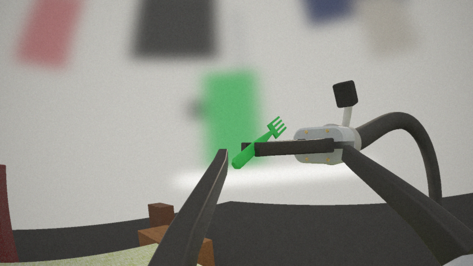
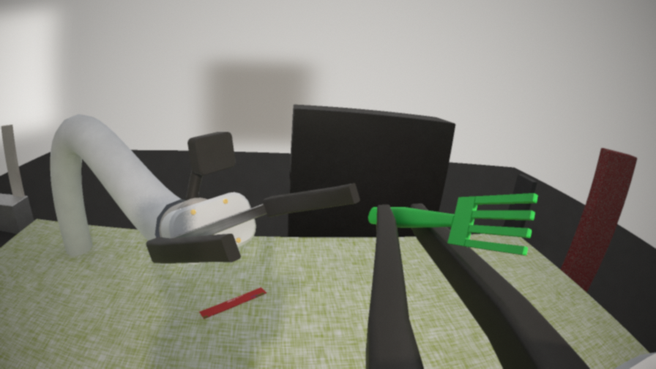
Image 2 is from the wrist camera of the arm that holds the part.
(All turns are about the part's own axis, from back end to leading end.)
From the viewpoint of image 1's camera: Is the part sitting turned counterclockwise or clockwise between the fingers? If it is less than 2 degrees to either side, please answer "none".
counterclockwise
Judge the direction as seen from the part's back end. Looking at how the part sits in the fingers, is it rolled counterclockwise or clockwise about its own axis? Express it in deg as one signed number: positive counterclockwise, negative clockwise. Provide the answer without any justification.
-19
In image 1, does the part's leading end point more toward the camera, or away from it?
toward
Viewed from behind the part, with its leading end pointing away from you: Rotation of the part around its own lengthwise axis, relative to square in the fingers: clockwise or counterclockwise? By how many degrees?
clockwise, 19 degrees
